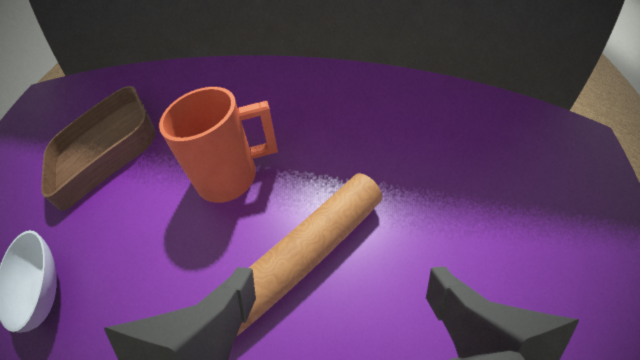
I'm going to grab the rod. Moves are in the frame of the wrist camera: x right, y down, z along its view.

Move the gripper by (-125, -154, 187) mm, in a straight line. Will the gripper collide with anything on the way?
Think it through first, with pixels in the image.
Path of the gripper's tip: (342, 287) to (222, 88)
Height above the table: 113 mm to 54 mm
After 126 mm, a finger hits the mug at (199, 136).
Answer: Yes

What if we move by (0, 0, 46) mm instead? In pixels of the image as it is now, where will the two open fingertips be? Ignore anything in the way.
(272, 256) and (399, 256)

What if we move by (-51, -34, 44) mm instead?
(190, 198) and (314, 201)

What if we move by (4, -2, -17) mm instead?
(254, 296) and (452, 292)

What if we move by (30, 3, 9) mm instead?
(323, 285) and (473, 276)

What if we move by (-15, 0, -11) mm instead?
(213, 291) and (402, 296)

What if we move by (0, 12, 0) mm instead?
(256, 309) and (424, 308)

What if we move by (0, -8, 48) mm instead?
(272, 242) and (399, 242)

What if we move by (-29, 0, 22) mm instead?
(211, 265) and (356, 271)
